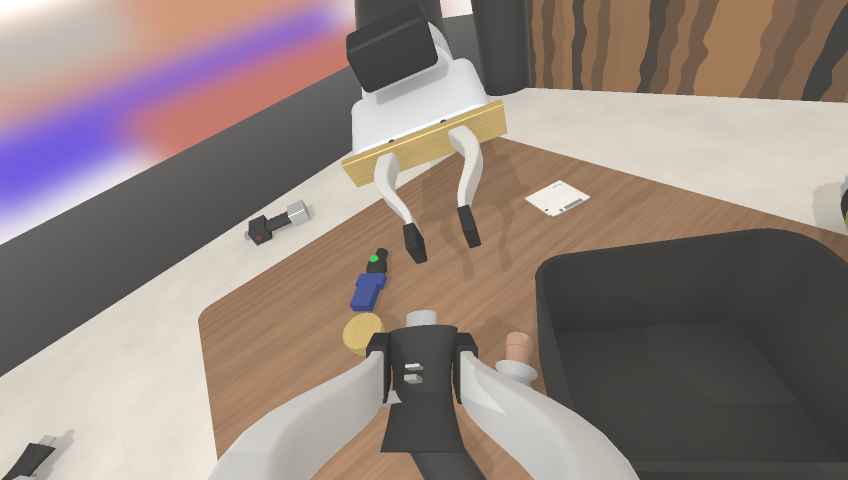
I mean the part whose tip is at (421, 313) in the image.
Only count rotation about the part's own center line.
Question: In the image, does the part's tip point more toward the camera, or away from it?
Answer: away
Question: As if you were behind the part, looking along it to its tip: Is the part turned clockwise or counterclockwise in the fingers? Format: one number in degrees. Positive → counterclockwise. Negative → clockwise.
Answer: 18.9
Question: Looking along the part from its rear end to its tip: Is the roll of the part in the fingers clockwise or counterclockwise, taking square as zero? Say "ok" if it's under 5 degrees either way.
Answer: counterclockwise
